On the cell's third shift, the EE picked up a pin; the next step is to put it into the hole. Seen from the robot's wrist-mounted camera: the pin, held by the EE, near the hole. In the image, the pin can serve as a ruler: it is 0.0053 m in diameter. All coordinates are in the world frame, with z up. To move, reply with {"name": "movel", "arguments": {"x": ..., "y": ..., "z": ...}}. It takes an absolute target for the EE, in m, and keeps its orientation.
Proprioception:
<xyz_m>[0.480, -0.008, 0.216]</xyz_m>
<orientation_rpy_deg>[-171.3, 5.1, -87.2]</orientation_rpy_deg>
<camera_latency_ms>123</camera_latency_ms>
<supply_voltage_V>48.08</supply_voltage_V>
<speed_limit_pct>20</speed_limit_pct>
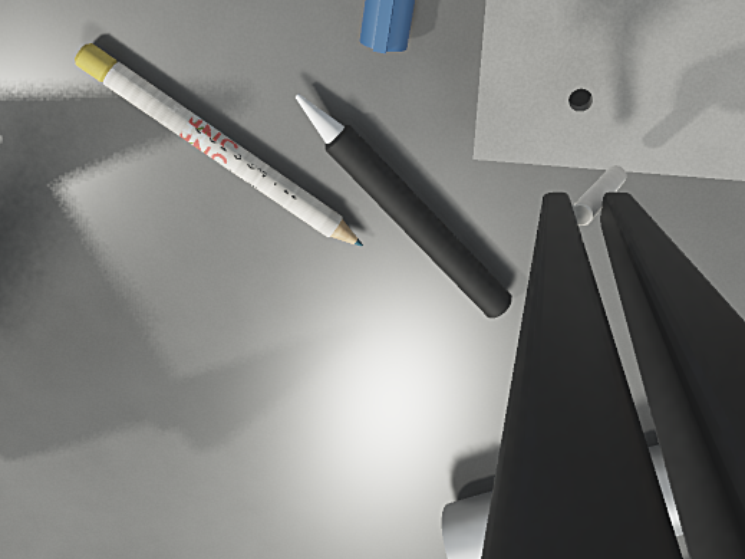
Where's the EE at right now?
[0.480, -0.008, 0.216]
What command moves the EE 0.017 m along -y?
{"name": "movel", "arguments": {"x": 0.480, "y": -0.025, "z": 0.216}}
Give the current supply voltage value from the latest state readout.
48.08 V
